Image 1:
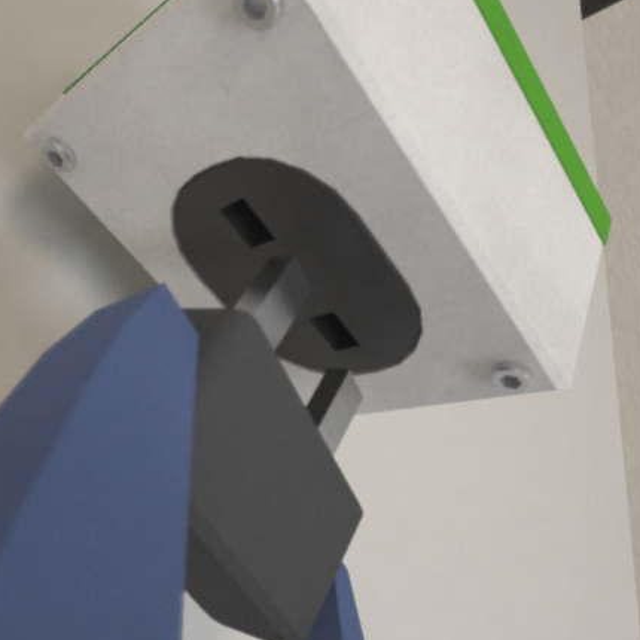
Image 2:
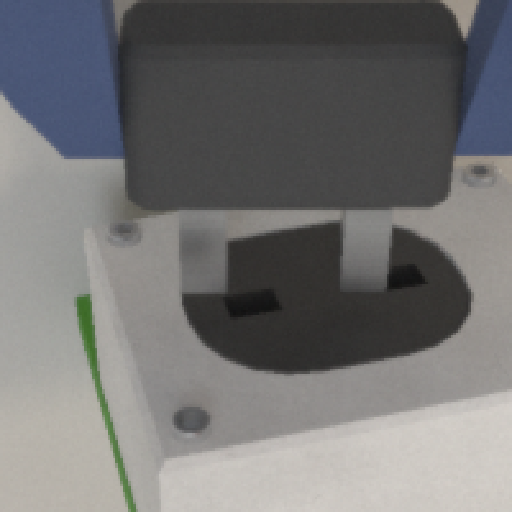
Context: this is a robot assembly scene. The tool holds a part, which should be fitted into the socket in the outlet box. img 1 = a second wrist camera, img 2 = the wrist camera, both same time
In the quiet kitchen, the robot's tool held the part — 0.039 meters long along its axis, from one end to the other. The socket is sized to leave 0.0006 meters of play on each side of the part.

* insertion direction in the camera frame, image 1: [0.42, -0.72, 0.55]
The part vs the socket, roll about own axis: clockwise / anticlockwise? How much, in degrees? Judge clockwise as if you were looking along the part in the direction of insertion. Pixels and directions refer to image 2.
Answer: clockwise, 14°
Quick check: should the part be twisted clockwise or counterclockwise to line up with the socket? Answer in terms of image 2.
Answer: counterclockwise
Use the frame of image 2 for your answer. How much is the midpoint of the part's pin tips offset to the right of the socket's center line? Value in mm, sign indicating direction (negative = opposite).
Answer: -6.1
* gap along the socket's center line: 3.7 mm
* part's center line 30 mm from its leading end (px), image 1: (222, 496)
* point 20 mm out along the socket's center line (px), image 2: (331, 172)
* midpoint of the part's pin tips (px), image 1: (321, 329)
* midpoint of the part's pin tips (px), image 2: (282, 287)
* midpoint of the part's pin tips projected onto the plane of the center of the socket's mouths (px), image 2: (282, 307)
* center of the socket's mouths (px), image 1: (292, 280)
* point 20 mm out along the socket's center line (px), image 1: (233, 381)
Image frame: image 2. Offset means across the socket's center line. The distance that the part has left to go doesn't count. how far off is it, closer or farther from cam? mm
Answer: closer, 4.3 mm
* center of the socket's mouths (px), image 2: (325, 290)
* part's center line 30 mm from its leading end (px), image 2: (288, 89)
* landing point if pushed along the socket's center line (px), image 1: (330, 311)
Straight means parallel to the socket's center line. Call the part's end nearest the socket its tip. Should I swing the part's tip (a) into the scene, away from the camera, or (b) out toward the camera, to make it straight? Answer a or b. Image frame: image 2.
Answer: a
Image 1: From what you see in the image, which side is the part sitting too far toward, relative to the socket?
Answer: The right
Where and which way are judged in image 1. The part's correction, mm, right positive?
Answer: -7.2 mm
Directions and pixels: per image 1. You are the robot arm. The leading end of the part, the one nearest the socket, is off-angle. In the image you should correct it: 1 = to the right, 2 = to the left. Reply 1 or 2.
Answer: 2
